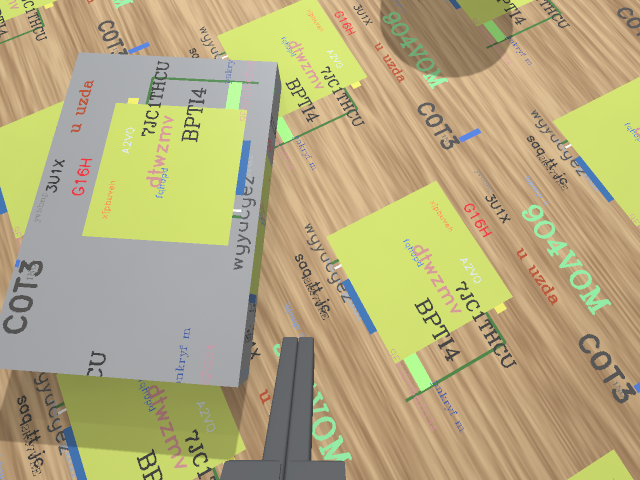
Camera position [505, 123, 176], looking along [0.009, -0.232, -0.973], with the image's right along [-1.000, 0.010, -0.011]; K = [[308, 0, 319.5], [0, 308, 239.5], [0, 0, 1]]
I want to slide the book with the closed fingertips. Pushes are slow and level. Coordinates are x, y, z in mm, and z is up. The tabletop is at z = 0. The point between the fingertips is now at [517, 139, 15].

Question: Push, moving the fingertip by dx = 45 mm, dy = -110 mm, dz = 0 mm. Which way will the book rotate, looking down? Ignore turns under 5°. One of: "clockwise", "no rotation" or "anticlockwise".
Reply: anticlockwise
